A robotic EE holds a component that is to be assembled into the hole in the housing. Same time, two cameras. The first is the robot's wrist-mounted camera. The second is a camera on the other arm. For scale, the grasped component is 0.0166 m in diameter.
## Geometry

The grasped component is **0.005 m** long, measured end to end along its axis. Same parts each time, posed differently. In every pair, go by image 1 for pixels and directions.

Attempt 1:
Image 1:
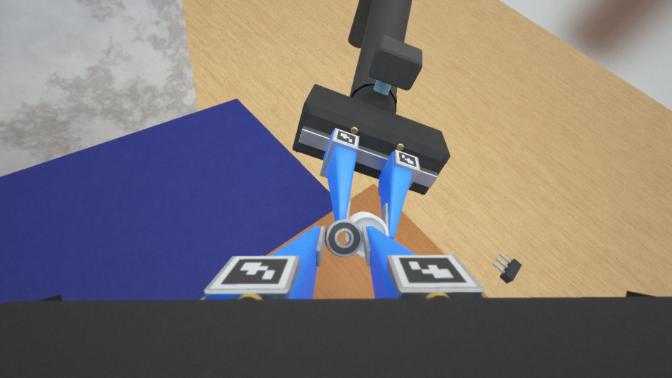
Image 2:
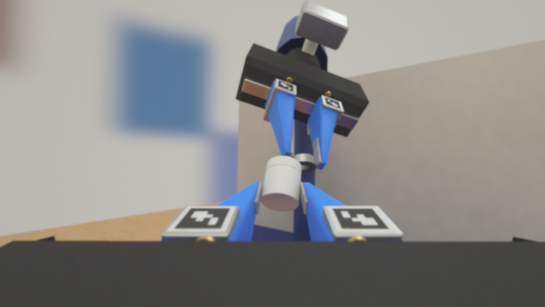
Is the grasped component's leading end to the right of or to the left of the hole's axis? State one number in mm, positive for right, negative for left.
-11.7
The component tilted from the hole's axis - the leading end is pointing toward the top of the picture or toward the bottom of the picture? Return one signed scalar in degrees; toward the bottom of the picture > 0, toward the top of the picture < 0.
7
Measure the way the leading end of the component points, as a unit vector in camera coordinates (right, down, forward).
[-0.16, 0.11, 0.98]

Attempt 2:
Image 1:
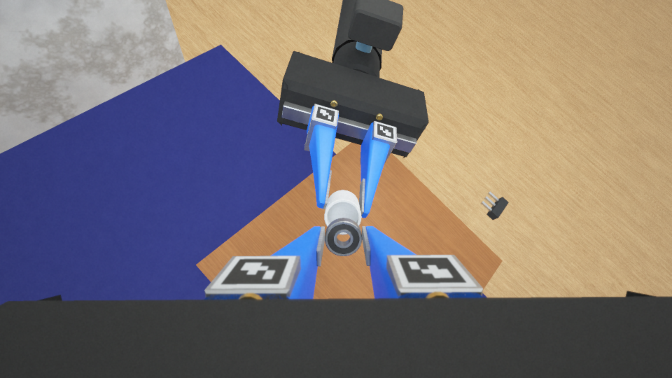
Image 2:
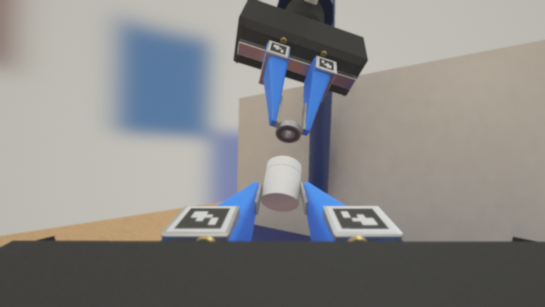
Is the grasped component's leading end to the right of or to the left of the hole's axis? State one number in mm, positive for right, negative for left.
0.2
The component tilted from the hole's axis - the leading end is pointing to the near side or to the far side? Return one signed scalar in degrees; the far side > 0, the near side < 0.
0
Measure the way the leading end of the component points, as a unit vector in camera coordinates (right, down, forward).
[0.00, -0.24, 0.97]

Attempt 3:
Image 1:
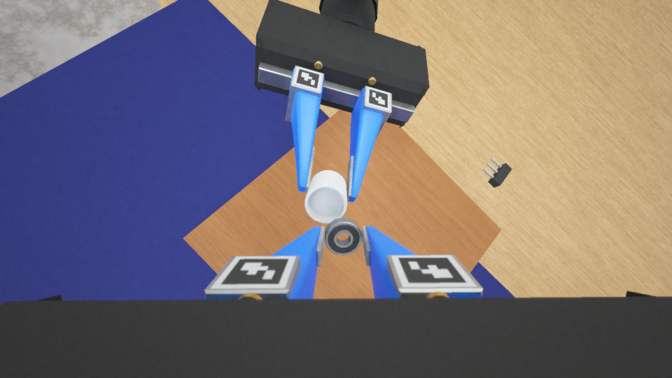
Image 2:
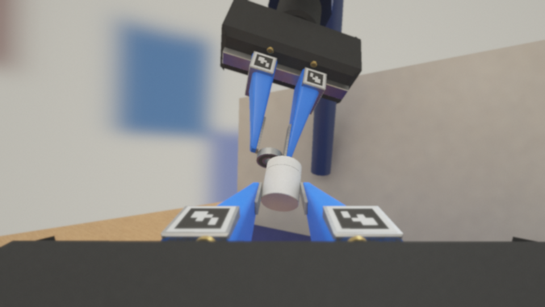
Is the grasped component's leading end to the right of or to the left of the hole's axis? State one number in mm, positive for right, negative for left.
8.6
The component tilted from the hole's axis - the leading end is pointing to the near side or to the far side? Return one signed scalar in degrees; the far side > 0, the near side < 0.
2
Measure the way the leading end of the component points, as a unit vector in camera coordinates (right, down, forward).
[-0.10, -0.34, 0.93]

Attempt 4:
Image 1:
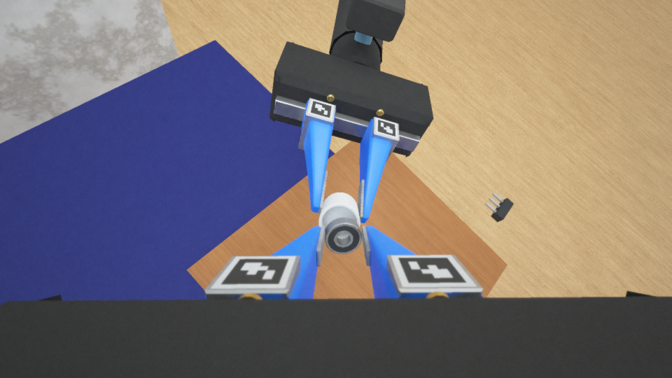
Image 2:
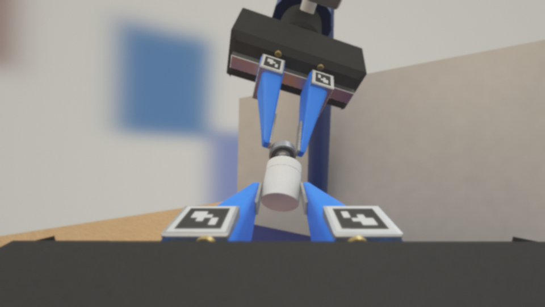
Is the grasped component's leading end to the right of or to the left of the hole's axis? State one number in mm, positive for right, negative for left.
1.5
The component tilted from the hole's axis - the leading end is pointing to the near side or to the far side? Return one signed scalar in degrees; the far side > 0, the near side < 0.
-12
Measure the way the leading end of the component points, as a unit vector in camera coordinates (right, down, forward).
[-0.11, -0.44, 0.89]
